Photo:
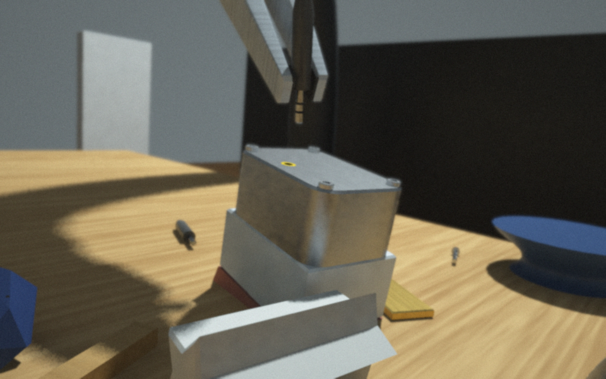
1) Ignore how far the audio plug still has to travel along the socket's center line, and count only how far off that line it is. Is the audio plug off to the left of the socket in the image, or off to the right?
It's off to the right.

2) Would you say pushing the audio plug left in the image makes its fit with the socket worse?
No

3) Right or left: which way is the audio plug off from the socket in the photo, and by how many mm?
Right, 2 mm

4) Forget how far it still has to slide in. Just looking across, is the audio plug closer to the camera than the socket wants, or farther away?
closer

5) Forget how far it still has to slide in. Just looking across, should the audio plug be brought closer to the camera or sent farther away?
farther away

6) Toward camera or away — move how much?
5 mm away from the camera.

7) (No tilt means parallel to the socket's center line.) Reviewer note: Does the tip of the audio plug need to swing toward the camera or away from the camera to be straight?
The tip needs to swing 9° toward the camera.

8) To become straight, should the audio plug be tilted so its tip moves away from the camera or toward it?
It should be tilted so its tip moves toward the camera.

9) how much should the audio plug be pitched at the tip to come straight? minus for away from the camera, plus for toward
+9°

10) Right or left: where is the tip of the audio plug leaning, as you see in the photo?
right

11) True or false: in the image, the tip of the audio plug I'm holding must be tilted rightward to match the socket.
False

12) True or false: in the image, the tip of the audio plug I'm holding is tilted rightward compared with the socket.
True
